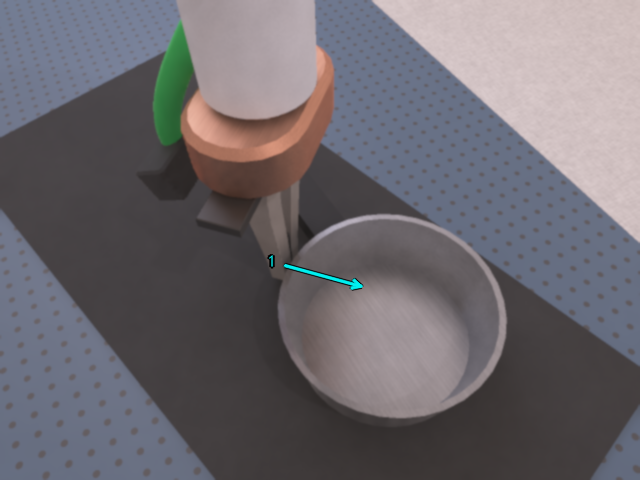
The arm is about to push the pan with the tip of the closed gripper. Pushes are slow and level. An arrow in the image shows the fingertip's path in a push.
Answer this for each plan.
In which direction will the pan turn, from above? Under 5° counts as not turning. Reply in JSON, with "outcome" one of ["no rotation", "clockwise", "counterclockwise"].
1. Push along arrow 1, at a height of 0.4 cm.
{"outcome": "clockwise"}
